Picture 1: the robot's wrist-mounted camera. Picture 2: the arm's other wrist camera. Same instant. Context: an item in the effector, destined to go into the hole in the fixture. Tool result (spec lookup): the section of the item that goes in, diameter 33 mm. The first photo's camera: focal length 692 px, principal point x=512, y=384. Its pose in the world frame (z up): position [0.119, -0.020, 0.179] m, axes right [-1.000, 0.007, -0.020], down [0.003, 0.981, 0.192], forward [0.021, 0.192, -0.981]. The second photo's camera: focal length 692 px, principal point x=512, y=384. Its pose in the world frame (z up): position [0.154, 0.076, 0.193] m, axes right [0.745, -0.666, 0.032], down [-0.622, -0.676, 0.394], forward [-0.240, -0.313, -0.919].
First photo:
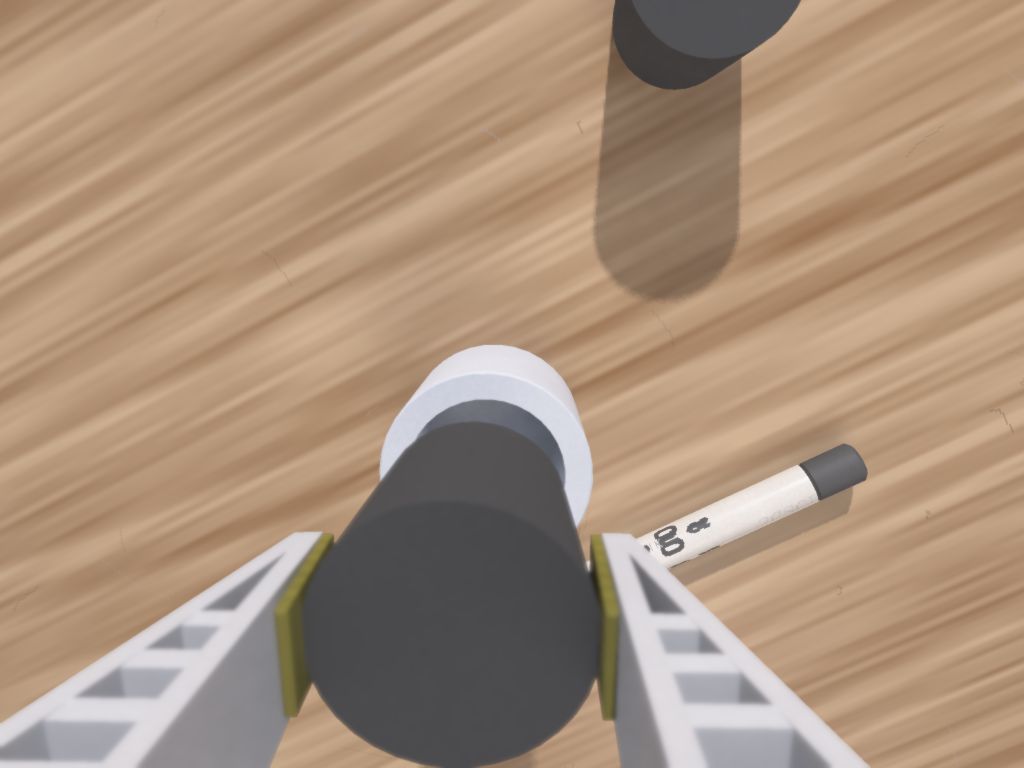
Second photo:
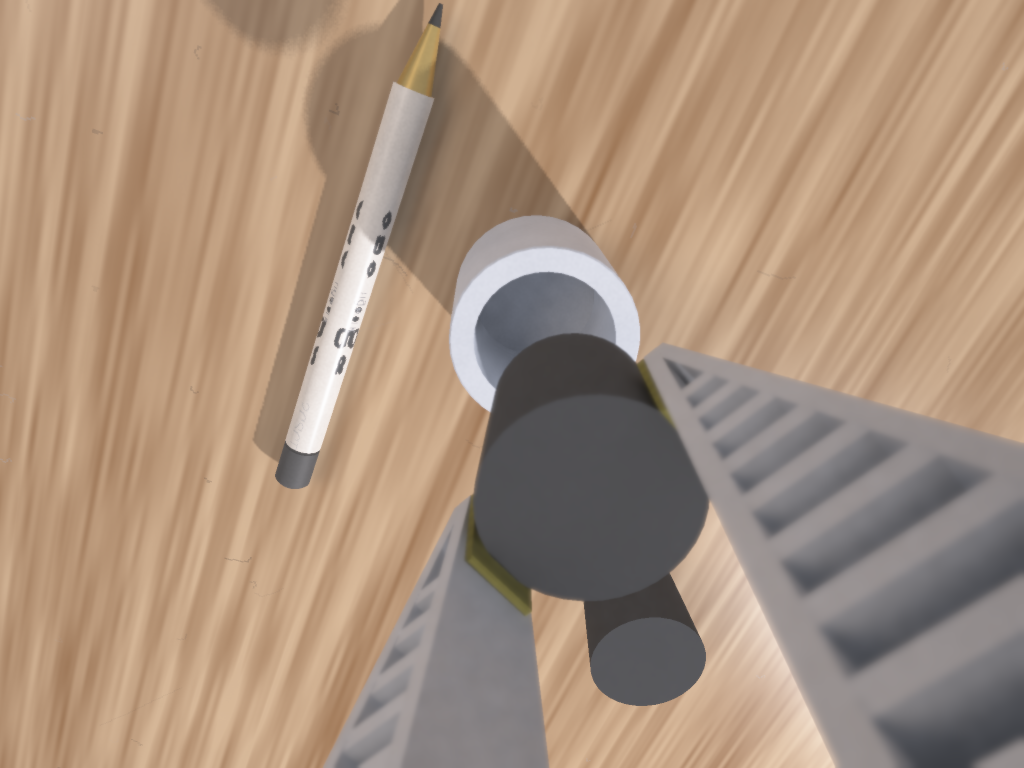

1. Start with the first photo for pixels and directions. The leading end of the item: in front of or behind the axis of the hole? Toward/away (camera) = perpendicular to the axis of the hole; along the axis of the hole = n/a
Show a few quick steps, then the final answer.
The first photo: leading end at x=474, y=510, hole at x=485, y=477
The second photo: leading end at x=571, y=408, hole at x=544, y=341
Let g be the gap along the axis, d the offset away from the first photo's camera, and s the offset to the right in the first photo
s ≈ -1.0 mm
In the first photo it looks 5.7 mm out along the axis: 0.33 g + 0.95 d + 0.01 s = 5.7
In the second photo it looks 13.9 mm out along the axis: 0.35 g - 0.89 d + 0.29 s = 13.9
Solving: g = 29.6 mm, d = -4.3 mm
Answer: in front

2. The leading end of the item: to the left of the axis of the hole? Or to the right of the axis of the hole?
left

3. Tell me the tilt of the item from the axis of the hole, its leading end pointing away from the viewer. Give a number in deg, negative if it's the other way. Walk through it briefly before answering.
If it were straight, the item would be seen about 22° from end-on
It's seen about 25° from end-on
Its tail end leans 25 - 22 = 3° away from the viewer, so its leading end points toward the viewer
Answer: -3
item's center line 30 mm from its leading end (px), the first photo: x=456, y=610
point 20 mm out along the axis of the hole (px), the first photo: x=479, y=512
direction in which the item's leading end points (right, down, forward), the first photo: [0.02, -0.24, 0.97]
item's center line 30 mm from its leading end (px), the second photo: x=586, y=483
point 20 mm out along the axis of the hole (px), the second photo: x=552, y=374
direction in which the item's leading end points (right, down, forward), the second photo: [0.00, -0.36, 0.93]
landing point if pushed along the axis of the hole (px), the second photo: x=557, y=354
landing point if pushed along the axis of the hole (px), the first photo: x=484, y=457

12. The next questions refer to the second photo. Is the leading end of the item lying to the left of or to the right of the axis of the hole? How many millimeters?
right, 2.1 mm

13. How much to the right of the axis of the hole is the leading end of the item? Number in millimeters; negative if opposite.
2.1
